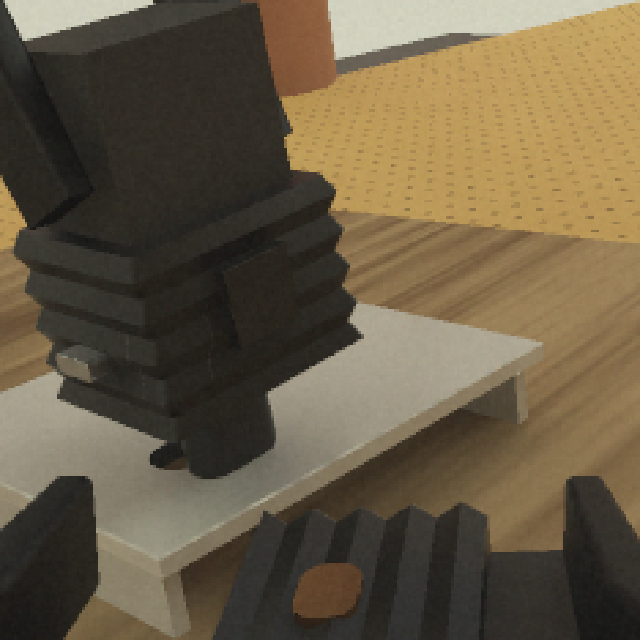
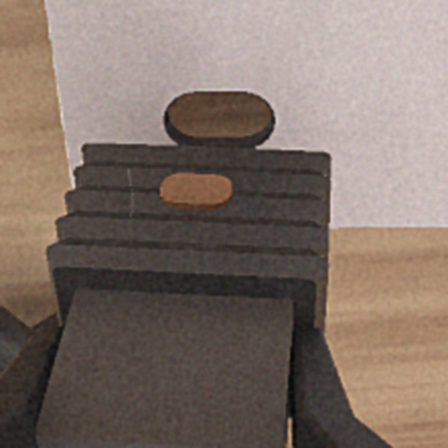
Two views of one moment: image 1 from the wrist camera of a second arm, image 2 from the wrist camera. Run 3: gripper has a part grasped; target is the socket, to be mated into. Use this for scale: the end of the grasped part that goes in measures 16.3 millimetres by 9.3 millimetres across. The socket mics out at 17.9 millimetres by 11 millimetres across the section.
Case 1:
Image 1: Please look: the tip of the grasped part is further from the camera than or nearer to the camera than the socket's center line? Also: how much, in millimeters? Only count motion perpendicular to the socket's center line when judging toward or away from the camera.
7.5 mm nearer

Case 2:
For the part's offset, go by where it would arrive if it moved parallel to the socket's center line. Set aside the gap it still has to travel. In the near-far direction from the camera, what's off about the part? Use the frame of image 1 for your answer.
It's too near the camera.

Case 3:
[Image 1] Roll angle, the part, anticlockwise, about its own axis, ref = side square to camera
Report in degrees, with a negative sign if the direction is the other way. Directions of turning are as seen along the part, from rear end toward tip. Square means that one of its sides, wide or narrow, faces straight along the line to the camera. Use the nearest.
34

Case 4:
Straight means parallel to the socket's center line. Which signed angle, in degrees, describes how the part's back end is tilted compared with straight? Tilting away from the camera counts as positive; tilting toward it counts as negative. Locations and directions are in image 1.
-3°

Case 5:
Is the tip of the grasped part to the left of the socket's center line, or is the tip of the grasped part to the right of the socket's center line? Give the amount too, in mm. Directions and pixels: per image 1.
4.7 mm right

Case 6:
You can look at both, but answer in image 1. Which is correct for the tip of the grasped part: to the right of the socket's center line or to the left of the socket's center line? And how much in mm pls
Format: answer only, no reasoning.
4.7 mm right

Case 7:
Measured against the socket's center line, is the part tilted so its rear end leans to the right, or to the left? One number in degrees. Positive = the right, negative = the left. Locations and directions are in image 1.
-3

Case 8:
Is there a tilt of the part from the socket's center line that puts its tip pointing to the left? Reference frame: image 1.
no
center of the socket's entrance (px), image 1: [202, 444]
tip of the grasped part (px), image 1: [233, 454]
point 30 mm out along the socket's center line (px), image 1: [170, 275]
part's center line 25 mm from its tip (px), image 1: [199, 315]
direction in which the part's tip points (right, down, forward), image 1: [0.14, 0.88, 0.45]
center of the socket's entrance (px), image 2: [219, 121]
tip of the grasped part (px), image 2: [218, 166]
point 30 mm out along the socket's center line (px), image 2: [212, 235]
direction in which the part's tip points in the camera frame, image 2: [0.07, -0.65, 0.75]
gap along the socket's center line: 0.7 mm
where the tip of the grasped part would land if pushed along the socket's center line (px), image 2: [218, 164]
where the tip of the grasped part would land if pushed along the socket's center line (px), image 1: [234, 458]
